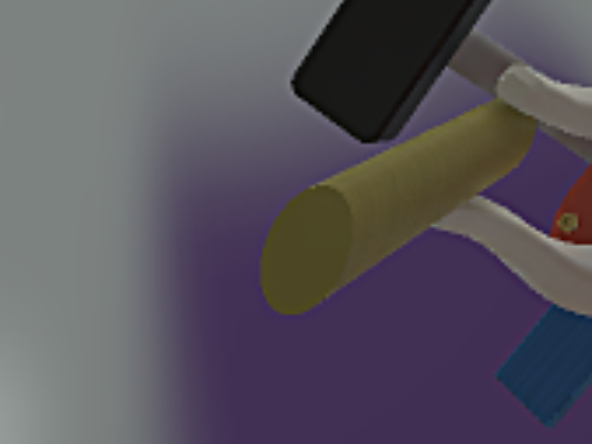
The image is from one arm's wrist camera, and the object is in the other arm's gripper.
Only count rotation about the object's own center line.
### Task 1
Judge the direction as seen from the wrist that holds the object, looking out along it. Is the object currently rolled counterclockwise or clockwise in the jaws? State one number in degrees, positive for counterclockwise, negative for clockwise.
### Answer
-9
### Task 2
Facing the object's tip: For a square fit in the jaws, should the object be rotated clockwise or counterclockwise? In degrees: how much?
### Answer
clockwise, 9 deg
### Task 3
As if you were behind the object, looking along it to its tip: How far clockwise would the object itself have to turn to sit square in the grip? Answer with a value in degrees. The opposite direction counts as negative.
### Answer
-9
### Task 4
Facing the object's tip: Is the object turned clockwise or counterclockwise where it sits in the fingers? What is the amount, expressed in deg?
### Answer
counterclockwise, 9 deg
